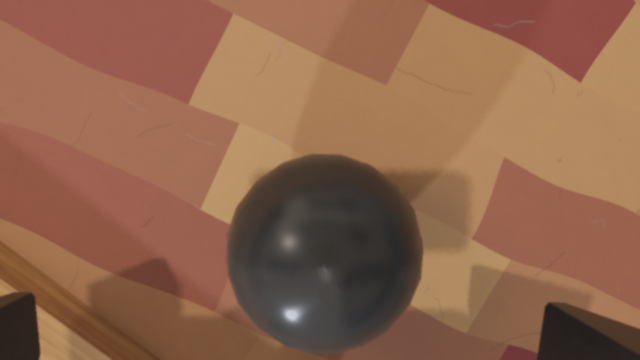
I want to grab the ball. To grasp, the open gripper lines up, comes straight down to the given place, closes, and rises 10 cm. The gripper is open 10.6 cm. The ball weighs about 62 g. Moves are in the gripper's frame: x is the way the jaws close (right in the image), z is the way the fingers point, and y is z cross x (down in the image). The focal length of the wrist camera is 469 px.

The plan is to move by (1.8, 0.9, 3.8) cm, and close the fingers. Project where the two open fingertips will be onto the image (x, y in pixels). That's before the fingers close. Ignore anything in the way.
(176, 285) and (532, 292)

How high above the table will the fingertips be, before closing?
3.4 cm

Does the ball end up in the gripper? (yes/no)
yes

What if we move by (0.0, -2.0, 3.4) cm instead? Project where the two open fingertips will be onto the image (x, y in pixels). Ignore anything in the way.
(102, 193) and (492, 204)

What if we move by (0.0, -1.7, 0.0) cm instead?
(30, 248) and (551, 260)
